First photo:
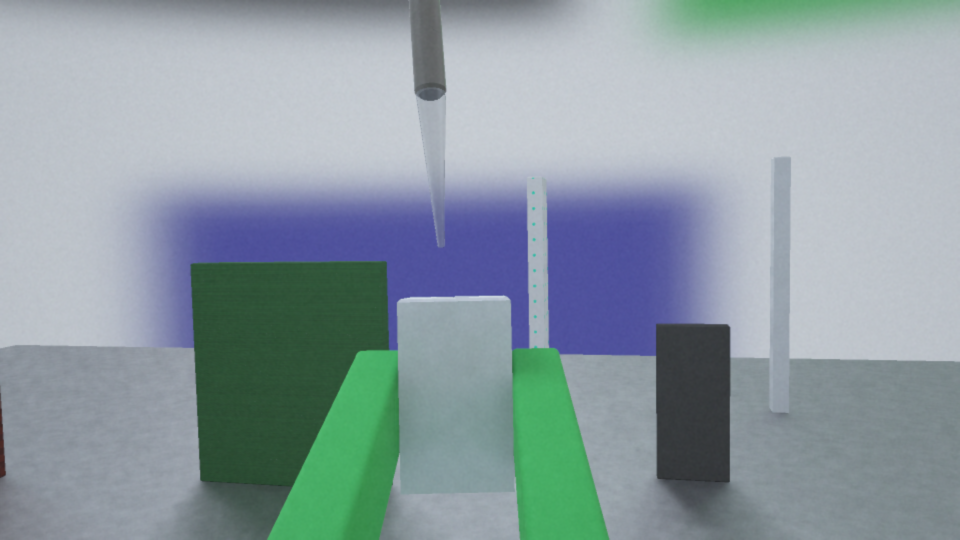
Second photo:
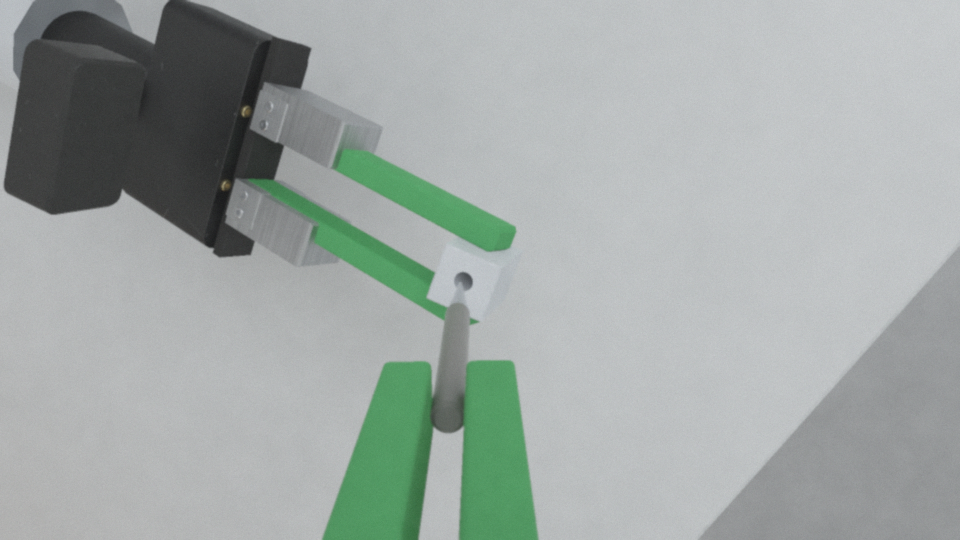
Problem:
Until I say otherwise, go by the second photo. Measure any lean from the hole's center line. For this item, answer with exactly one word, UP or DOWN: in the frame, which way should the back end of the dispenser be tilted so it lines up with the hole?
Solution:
UP
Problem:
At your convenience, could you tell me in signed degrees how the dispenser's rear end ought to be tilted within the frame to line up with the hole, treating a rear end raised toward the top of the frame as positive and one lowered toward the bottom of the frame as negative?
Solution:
+2.0°
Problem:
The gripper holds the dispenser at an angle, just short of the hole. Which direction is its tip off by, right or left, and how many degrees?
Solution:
Left, 15.2 degrees
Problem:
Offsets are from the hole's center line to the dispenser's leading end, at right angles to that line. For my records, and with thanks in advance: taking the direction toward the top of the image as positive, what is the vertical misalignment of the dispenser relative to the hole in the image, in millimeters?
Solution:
+1.5 mm
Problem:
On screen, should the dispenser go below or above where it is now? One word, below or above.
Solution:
below
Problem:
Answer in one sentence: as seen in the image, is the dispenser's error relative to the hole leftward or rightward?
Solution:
Its error is rightward.
